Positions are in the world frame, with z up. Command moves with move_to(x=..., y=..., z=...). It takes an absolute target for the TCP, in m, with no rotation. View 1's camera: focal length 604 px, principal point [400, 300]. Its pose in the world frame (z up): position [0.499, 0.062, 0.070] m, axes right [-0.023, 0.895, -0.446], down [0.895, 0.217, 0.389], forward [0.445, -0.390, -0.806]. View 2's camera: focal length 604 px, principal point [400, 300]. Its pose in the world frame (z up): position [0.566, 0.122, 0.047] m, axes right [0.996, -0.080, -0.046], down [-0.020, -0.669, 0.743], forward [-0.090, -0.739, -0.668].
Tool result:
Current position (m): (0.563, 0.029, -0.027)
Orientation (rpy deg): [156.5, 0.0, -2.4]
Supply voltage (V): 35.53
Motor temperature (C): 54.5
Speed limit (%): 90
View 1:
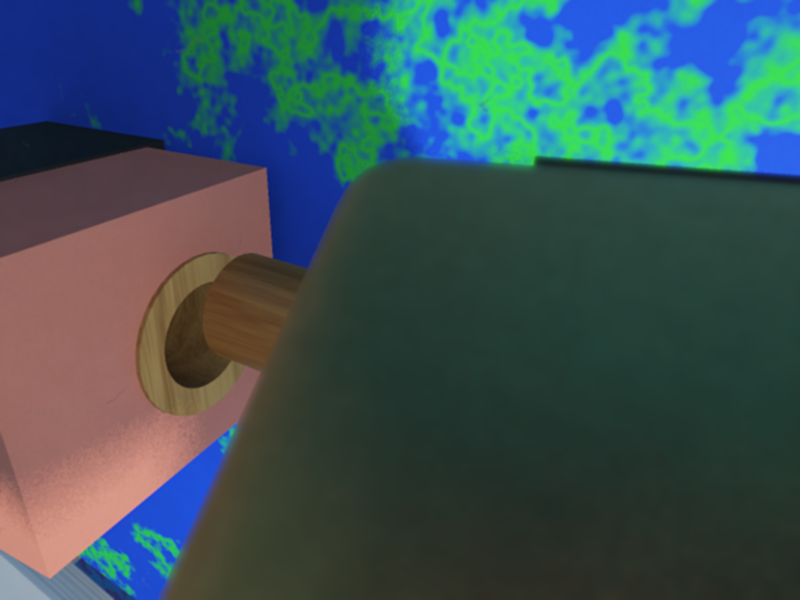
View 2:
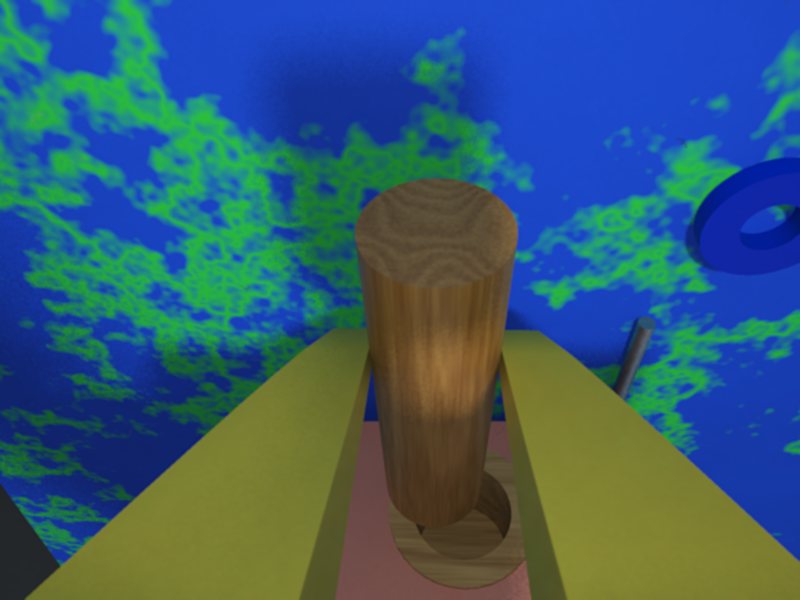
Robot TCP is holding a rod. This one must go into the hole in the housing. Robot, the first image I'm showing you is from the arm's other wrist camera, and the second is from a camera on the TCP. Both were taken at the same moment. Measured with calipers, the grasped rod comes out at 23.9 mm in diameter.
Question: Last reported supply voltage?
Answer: 35.53 V
